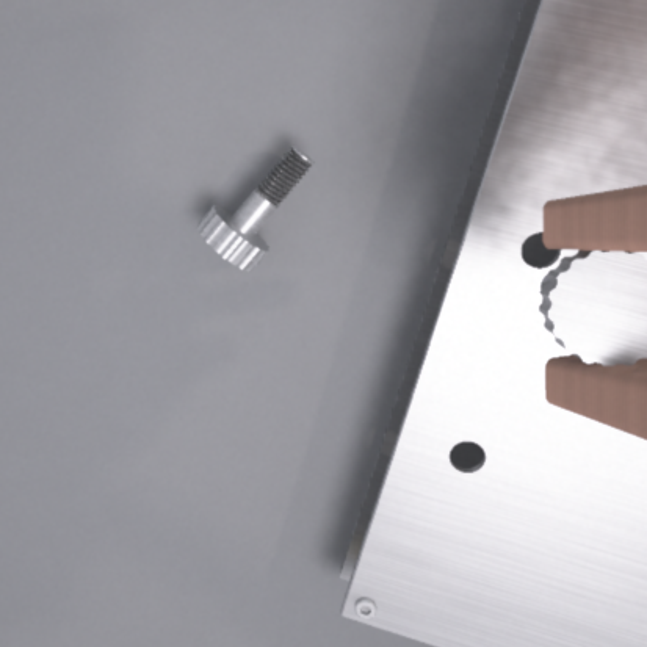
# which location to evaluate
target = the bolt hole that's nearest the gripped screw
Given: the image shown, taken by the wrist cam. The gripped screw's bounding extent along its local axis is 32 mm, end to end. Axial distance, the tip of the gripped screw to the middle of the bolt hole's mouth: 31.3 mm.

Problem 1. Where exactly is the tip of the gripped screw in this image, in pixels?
x=560, y=287
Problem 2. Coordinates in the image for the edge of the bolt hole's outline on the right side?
x=561, y=251
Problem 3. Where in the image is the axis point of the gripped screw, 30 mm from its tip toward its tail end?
x=608, y=306
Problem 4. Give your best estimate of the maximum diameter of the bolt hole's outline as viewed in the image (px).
41 px
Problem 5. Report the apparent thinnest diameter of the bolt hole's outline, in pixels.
37 px
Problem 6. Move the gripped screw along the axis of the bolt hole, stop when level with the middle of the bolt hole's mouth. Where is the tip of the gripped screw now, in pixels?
x=524, y=254
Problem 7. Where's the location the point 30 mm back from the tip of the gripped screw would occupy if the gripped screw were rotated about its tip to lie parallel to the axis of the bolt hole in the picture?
x=610, y=333
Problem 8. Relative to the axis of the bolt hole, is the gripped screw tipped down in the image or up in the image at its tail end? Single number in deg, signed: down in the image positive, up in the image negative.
-8.6
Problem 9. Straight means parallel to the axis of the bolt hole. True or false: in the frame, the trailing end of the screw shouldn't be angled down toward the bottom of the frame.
False
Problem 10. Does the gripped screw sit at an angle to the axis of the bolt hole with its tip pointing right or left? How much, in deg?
Right, 1.2 deg
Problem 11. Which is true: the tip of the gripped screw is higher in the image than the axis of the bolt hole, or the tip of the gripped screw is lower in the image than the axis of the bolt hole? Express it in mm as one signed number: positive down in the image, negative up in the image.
1.0
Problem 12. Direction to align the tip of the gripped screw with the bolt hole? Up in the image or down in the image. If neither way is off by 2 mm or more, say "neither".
neither
